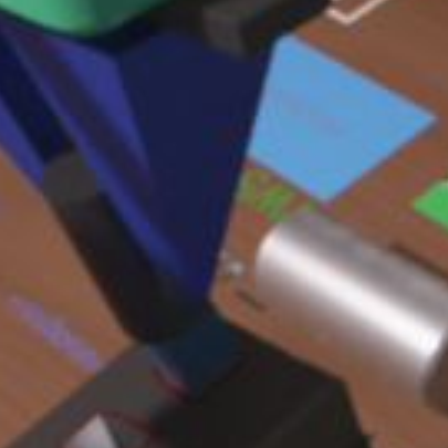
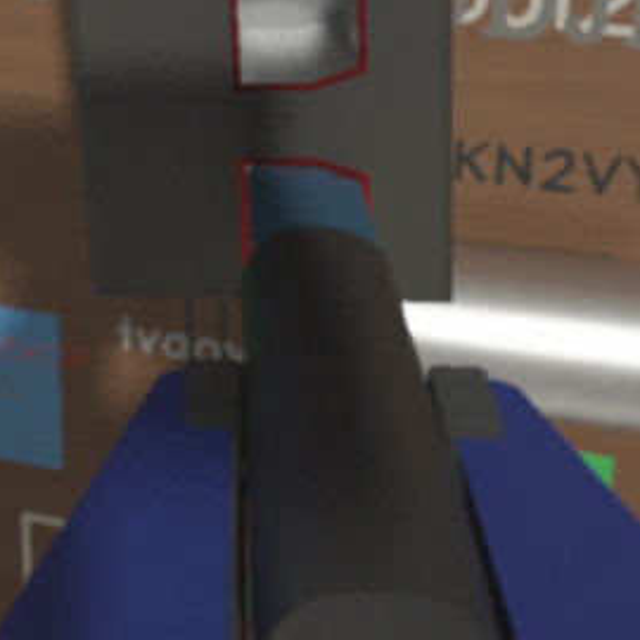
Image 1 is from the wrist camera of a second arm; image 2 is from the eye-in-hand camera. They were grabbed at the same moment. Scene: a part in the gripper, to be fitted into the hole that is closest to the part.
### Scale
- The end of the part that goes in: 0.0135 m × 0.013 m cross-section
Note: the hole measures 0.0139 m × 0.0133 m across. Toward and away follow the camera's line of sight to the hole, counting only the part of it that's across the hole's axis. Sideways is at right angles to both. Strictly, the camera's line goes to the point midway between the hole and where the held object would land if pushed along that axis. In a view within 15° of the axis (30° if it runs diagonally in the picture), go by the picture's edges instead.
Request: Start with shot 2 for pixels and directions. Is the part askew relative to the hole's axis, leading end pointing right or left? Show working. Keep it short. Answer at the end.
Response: Leading end at (304, 217)
30 mm back along its center line: (338, 427)
If it were straight, that would be at (327, 447)
The difference has a component of 12.2 px right
At about 11.52 px/mm, that's 12.2 / 11.52 = 1.1 mm
Its rear end leans asin(1.1 / 30) = 2° that way, so its leading end points left
Final answer: left
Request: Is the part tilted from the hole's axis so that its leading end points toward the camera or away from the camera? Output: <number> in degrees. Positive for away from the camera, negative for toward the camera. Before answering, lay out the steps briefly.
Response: Leading end at (304, 217)
30 mm back along its center line: (338, 427)
If it were straight, that would be at (327, 447)
The difference has a component of 19.2 px toward the camera
At about 9.8 px/mm, that's 19.2 / 9.8 = 2.0 mm
Its rear end leans asin(2.0 / 30) = 4° that way, so its leading end points away from the camera
Final answer: 4
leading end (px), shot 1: (195, 363)
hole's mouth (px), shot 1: (196, 365)
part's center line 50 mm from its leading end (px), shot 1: (89, 171)
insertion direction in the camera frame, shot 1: [0.15, 0.69, 0.70]
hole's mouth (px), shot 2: (304, 214)
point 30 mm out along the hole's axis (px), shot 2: (327, 441)
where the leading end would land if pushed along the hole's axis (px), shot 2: (304, 213)
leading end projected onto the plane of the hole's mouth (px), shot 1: (196, 365)
